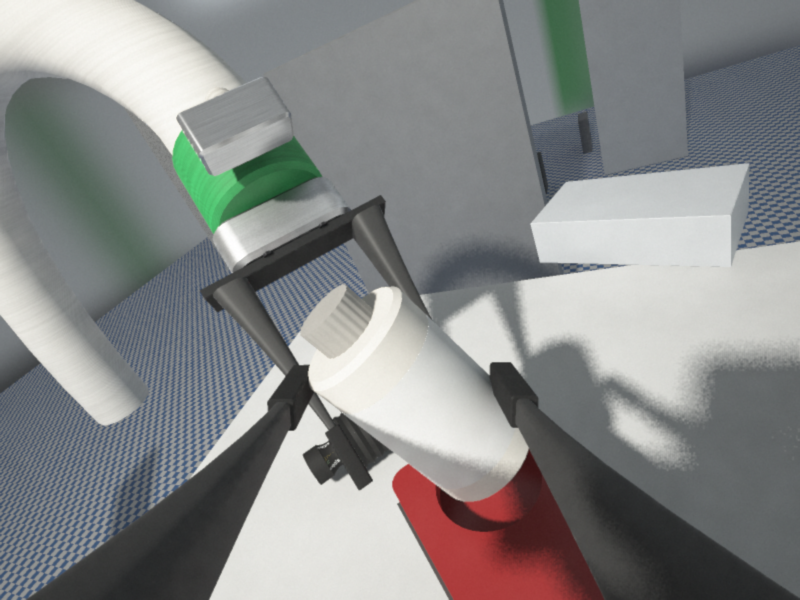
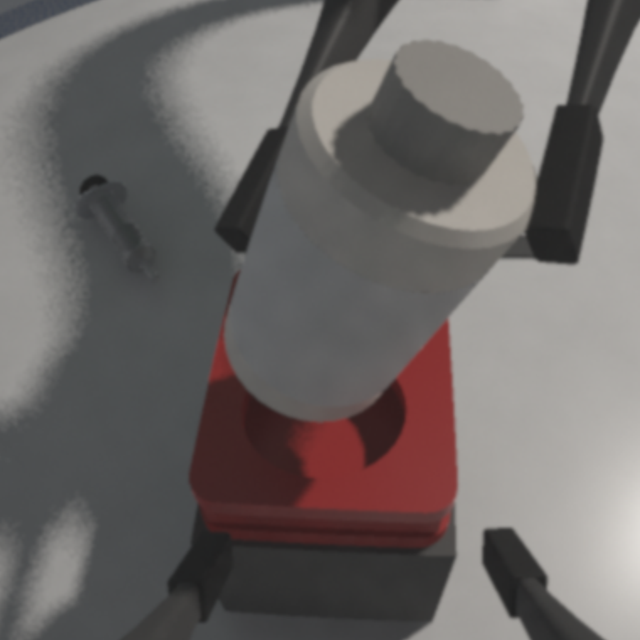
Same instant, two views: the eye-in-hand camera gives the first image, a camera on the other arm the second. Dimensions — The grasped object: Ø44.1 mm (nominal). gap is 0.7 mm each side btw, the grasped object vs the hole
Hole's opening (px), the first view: (486, 478)
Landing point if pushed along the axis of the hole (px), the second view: (312, 394)
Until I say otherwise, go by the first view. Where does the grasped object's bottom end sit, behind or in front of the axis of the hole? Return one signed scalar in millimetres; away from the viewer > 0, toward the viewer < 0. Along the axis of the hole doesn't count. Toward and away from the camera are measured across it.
-3.1
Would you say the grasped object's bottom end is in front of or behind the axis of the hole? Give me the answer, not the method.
In front
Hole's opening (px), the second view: (323, 406)
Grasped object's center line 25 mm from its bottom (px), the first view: (444, 413)
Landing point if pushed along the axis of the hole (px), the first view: (498, 481)
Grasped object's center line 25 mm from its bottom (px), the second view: (339, 290)
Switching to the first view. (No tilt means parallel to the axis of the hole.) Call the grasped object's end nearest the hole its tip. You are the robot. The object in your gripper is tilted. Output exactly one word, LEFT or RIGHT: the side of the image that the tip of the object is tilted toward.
RIGHT
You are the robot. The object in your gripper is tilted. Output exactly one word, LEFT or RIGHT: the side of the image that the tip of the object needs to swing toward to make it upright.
LEFT
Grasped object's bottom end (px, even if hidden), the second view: (309, 343)
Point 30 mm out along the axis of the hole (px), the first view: (466, 432)
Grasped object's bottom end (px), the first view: (485, 448)
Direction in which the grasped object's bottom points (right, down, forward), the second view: [-0.32, 0.35, 0.88]
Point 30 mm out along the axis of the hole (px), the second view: (320, 331)
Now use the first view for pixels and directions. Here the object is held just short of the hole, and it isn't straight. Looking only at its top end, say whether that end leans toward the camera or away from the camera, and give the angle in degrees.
Away from the camera, 6°
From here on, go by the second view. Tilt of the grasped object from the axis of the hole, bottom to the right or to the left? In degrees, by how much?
Left, 17 degrees
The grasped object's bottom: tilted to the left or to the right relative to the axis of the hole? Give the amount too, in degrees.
Left, 17 degrees
